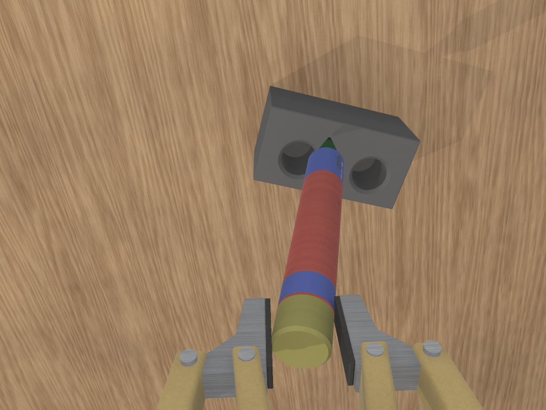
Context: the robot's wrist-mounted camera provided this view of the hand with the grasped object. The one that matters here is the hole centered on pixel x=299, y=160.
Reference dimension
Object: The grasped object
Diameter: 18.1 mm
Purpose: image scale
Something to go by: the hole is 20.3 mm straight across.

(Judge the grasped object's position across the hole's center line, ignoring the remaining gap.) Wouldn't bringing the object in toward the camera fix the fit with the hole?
No
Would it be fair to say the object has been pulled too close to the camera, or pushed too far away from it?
pulled
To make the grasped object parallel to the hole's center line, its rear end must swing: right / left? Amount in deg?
12° right
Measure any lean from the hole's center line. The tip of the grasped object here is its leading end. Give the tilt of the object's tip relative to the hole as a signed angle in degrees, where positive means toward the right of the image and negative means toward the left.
+12°
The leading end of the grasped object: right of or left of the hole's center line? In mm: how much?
19.4 mm right
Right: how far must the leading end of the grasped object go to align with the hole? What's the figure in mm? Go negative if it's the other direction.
-19.4
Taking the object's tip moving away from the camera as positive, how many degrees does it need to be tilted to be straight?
2°
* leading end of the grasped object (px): (329,138)
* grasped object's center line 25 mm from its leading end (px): (326,159)
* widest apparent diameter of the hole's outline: 36 px
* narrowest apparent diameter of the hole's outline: 33 px
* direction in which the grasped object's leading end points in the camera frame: [0.16, -0.54, 0.83]
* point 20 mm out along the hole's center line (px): (302,174)
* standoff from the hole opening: 2.5 mm
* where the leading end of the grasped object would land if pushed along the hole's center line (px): (328,137)
